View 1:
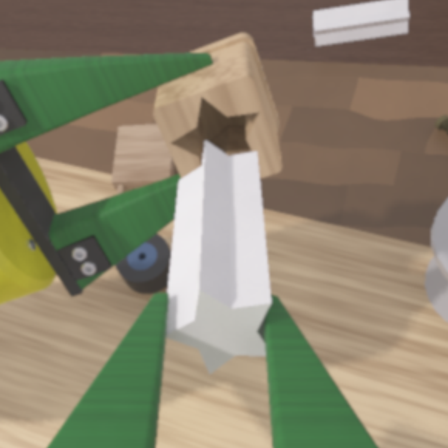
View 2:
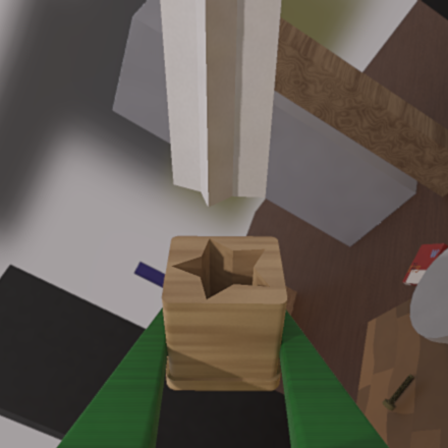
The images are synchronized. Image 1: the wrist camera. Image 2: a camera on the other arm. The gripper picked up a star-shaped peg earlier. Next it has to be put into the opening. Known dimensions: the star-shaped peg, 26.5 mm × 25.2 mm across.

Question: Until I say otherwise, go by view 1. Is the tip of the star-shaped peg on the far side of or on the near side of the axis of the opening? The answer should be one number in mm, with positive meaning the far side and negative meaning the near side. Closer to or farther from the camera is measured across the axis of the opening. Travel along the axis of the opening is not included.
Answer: -1
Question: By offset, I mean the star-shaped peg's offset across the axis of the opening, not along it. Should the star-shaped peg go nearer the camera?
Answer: No
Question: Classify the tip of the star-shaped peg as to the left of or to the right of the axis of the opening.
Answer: Right
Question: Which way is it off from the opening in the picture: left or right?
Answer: Right
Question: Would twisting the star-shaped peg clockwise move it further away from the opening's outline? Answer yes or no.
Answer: No
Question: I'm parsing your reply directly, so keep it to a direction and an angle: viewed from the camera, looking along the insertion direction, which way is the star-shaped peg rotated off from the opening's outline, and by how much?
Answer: counterclockwise 2°
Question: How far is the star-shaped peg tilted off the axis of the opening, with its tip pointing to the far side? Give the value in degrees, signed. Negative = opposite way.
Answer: 0
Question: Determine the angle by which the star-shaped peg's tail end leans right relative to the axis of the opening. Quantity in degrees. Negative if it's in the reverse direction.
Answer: 0
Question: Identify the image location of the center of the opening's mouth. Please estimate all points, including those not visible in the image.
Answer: (219, 141)
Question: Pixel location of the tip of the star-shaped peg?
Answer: (222, 177)
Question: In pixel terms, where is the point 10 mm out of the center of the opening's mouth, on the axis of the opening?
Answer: (219, 154)
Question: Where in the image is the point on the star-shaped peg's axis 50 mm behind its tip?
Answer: (223, 272)
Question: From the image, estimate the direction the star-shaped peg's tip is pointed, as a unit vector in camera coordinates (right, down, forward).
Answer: [0.00, -0.63, 0.78]
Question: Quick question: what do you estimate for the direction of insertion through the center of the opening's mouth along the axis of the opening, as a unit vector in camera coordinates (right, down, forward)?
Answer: [0.00, -0.63, 0.78]
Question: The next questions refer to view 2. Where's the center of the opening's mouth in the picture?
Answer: (224, 266)
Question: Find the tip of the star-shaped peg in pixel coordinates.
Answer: (222, 184)
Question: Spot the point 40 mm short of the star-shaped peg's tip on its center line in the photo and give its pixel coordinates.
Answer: (224, 17)
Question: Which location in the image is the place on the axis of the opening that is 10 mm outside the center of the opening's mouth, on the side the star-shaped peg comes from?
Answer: (224, 240)
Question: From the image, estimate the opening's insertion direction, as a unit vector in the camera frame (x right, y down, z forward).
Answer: [-0.01, 0.74, 0.67]
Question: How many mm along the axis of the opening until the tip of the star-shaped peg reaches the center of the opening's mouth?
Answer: 28 mm
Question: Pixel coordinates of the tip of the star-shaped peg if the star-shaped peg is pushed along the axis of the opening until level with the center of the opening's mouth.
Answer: (221, 263)
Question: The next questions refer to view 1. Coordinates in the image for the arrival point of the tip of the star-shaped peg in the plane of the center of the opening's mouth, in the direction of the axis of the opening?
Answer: (222, 138)
